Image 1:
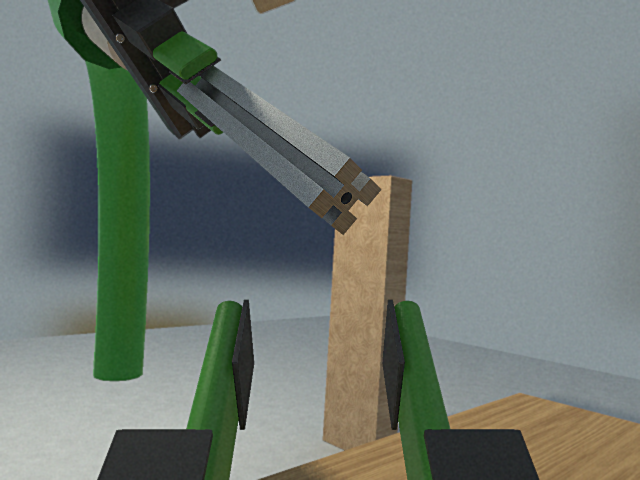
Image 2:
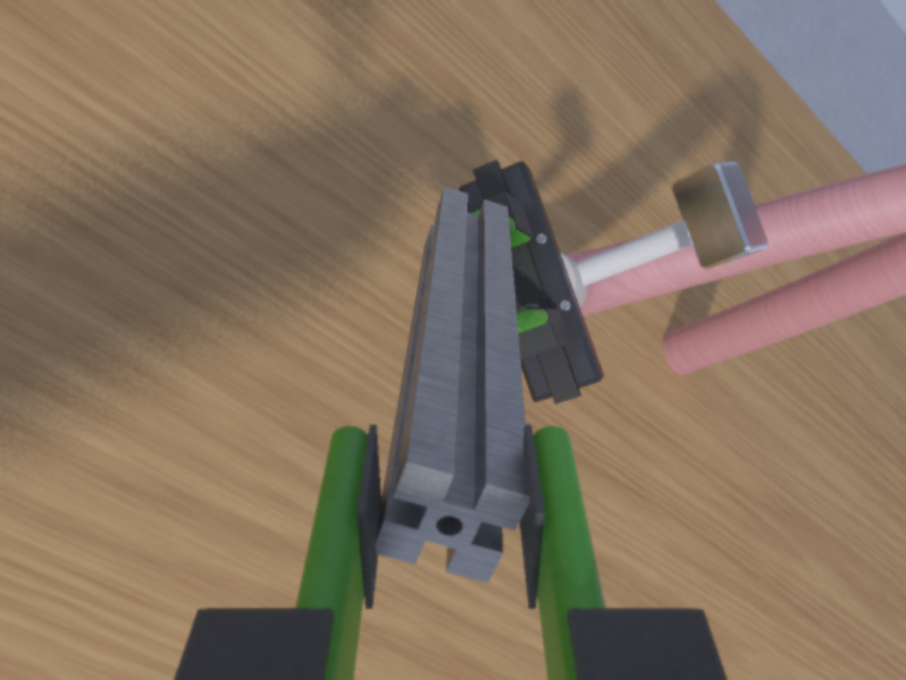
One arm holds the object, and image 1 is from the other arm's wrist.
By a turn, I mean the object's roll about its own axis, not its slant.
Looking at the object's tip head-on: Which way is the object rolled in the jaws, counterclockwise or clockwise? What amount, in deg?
counterclockwise, 18°
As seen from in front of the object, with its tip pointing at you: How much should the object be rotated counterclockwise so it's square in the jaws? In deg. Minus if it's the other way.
-18
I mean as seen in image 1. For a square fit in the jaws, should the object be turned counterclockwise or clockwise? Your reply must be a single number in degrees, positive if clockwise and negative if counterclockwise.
+18
